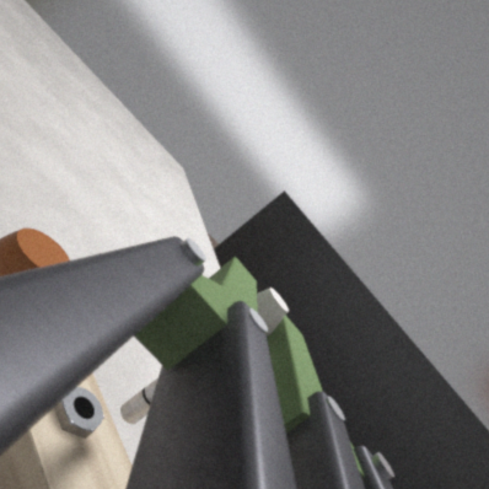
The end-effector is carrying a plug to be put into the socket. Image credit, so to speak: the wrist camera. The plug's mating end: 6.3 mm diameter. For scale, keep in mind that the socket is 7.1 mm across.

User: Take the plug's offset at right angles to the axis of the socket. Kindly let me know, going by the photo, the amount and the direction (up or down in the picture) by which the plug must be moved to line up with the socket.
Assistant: Up, 9 mm
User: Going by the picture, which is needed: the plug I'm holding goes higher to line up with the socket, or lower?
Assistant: higher
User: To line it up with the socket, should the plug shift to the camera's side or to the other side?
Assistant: the camera's side
